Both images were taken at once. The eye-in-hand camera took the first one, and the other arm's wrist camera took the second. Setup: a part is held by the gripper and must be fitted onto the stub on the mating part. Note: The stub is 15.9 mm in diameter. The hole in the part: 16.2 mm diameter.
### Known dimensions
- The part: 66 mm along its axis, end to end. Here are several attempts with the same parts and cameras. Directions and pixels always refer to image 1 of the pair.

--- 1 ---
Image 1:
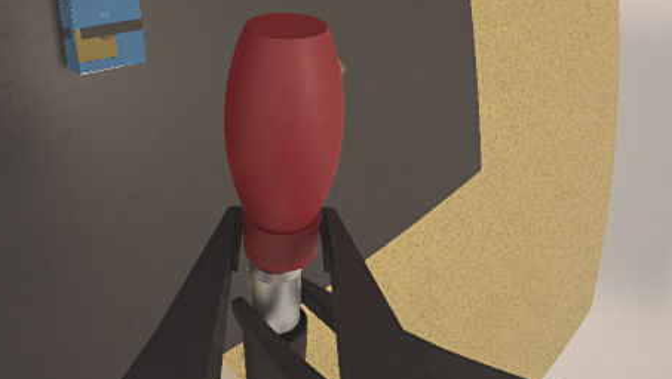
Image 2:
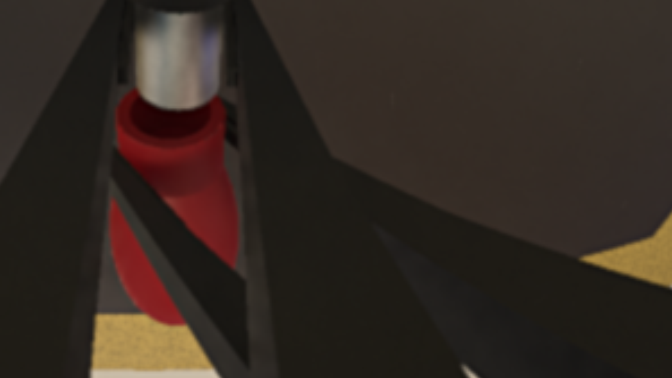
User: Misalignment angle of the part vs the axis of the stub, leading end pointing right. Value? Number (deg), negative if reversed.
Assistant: -0.5

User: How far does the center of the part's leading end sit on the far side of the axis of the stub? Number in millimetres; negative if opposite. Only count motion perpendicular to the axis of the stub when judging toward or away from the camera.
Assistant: 0.0

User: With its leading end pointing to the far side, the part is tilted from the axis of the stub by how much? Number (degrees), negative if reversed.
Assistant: 3.5

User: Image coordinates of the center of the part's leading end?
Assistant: [280, 246]

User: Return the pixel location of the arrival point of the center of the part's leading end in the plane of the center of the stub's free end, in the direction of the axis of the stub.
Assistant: [280, 260]

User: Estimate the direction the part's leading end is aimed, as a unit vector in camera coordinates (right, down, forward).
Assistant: [-0.03, 0.91, 0.41]

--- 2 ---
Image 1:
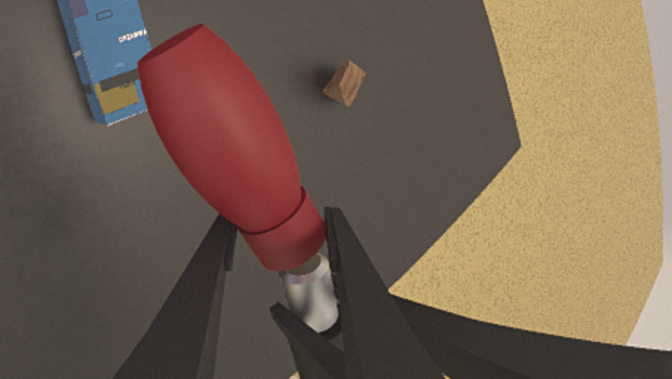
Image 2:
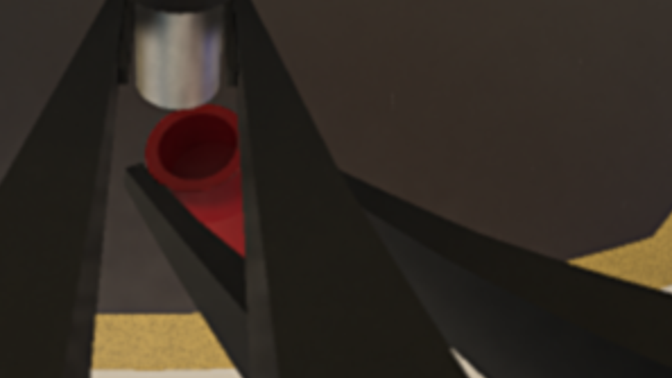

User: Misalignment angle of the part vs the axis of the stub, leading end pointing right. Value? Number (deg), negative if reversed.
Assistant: 16.4

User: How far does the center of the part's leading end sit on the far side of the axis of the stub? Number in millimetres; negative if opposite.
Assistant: -5.8

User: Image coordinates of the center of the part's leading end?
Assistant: [293, 244]

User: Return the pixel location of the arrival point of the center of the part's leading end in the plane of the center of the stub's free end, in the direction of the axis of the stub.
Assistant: [301, 275]

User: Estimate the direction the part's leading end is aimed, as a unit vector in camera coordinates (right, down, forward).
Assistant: [0.45, 0.84, 0.30]

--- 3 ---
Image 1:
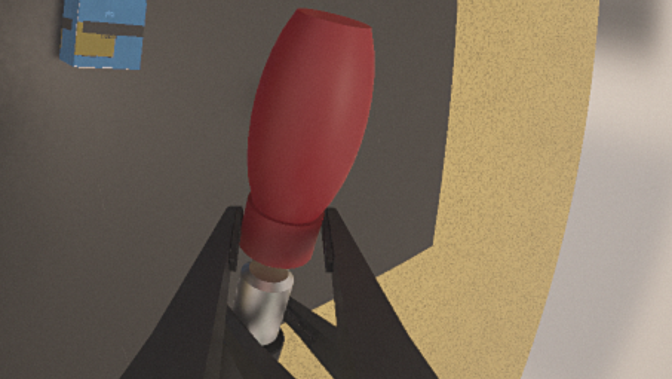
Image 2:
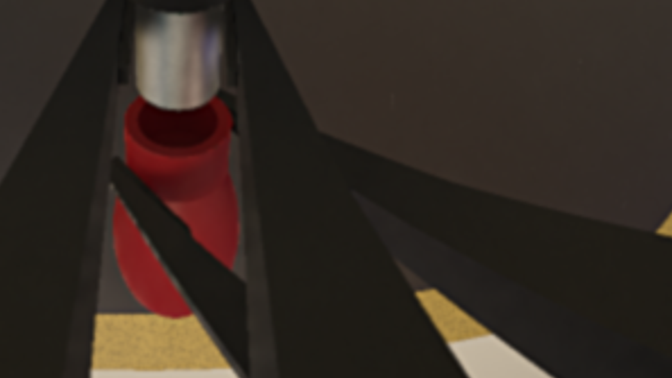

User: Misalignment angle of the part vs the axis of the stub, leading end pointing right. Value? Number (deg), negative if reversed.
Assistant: -0.1

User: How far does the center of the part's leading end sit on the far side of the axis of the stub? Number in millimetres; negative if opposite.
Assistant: -0.1

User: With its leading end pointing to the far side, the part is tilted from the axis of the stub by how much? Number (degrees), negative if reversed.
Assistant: 0.1

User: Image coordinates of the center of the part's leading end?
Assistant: [275, 246]

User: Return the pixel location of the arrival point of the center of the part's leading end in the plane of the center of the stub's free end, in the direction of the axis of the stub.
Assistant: [268, 270]

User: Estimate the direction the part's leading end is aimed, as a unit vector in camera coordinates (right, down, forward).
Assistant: [-0.23, 0.94, 0.24]

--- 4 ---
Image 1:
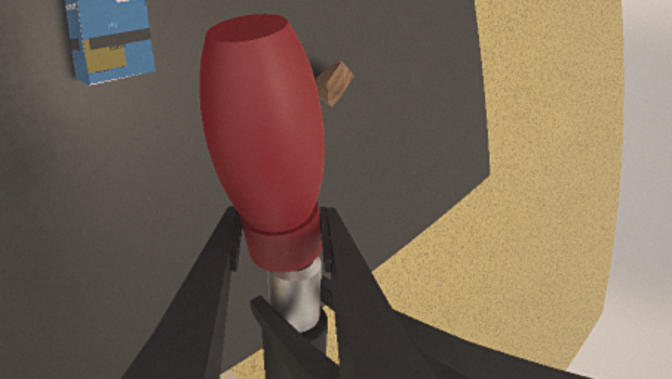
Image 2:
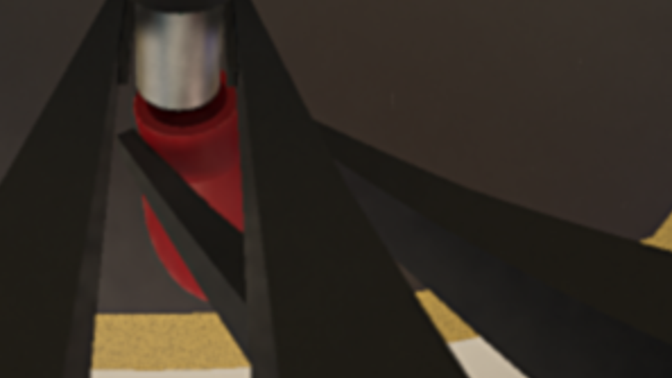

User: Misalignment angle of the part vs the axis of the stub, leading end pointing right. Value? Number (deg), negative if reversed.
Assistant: 7.0

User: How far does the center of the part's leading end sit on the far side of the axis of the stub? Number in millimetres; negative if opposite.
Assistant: 0.2

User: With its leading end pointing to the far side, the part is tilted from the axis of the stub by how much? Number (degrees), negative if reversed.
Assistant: 5.0

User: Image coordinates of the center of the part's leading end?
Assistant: [285, 246]

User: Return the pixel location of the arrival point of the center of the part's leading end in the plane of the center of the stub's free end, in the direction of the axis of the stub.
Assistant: [285, 257]

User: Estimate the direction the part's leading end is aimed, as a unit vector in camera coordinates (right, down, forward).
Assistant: [0.12, 0.90, 0.41]

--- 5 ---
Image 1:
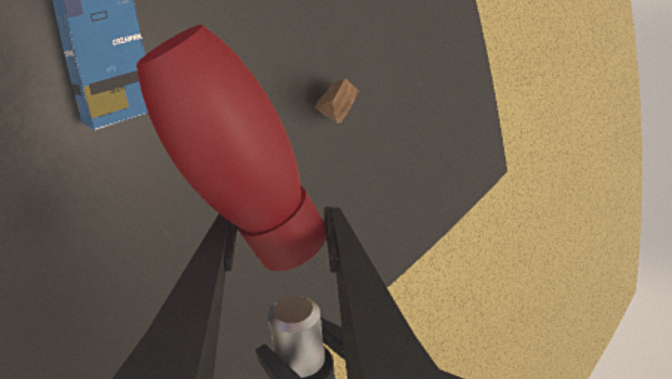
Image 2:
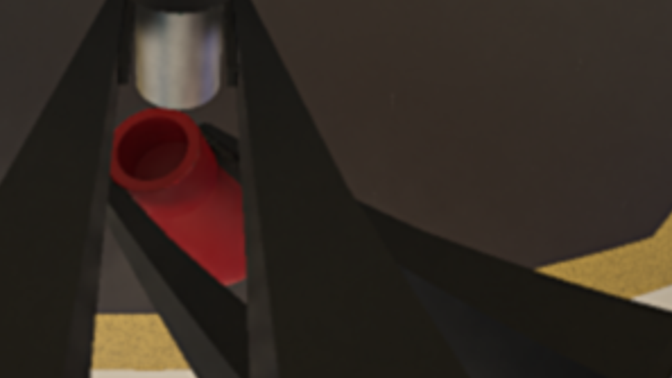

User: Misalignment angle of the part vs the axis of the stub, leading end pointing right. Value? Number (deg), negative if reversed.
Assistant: 21.2

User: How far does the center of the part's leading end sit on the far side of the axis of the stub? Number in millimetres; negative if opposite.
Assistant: 5.3

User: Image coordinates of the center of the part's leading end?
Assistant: [294, 244]

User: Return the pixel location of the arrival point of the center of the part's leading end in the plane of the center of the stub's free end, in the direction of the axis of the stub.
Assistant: [300, 296]

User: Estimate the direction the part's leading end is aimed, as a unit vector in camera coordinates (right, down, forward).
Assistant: [0.45, 0.84, 0.31]
